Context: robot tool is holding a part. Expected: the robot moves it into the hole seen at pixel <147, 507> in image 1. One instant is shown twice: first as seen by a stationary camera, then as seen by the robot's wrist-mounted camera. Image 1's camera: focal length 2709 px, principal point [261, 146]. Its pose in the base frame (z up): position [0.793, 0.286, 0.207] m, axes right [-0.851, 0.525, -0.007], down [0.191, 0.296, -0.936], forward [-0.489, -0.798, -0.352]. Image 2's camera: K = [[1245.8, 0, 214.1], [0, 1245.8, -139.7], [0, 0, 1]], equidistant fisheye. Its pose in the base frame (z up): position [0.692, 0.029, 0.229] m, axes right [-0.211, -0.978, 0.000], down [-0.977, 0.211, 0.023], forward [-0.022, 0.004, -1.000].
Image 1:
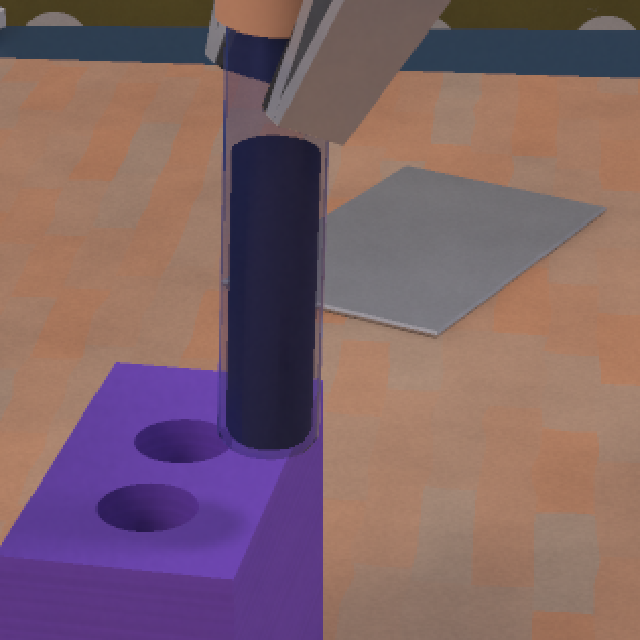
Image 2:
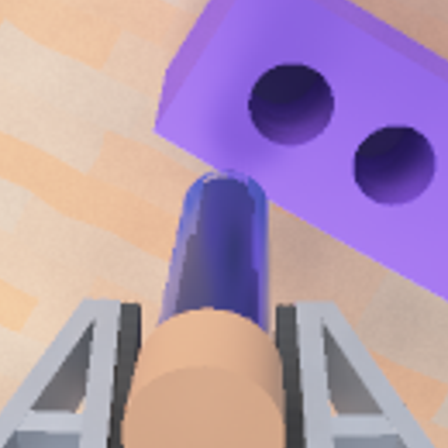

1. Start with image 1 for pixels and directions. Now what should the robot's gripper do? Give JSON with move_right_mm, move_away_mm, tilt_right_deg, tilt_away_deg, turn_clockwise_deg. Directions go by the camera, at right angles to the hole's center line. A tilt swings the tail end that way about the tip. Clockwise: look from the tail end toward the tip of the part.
{"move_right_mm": -14.7, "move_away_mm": 5.5, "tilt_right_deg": -2, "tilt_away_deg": 2, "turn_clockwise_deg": 0}
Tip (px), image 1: [268, 437]
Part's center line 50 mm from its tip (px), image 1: [278, 44]
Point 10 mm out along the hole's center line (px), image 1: [145, 434]
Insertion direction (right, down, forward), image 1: [0.01, 0.94, 0.35]
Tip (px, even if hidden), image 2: [225, 208]
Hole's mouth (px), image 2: [291, 104]
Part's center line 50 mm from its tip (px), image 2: [210, 360]
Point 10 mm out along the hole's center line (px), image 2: [295, 120]
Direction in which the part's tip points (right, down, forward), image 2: [0.04, -0.04, 1.00]
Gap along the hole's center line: 12.0 mm
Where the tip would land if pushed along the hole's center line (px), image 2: [225, 184]
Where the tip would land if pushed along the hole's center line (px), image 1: [268, 526]
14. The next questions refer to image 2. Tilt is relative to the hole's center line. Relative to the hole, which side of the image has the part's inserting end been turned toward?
Right
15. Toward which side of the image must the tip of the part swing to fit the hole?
Left
